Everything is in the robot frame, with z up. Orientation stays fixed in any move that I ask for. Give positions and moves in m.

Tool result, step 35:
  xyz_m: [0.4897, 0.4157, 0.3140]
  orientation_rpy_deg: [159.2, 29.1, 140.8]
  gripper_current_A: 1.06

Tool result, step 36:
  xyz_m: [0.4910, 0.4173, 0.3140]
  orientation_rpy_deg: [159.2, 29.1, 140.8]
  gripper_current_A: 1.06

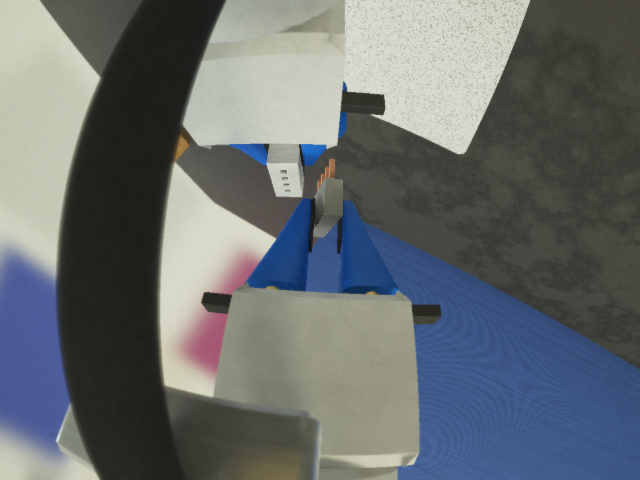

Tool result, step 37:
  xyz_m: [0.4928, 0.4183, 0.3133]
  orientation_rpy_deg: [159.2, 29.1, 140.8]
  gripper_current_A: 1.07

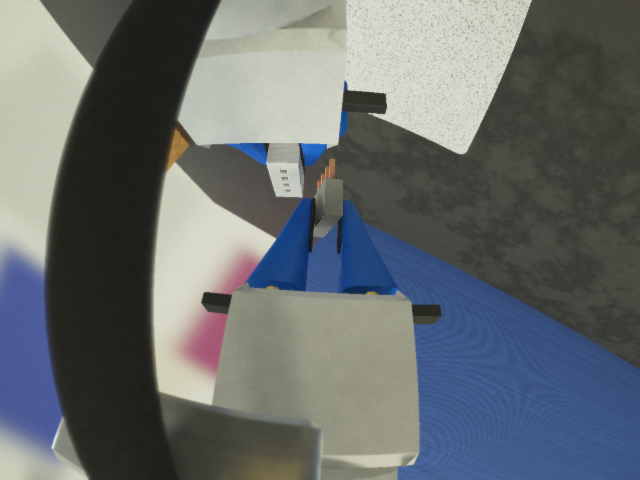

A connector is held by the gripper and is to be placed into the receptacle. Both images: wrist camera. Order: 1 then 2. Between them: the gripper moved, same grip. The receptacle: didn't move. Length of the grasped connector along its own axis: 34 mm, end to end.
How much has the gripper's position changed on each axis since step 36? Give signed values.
[0.0018, 0.0010, -0.0007]
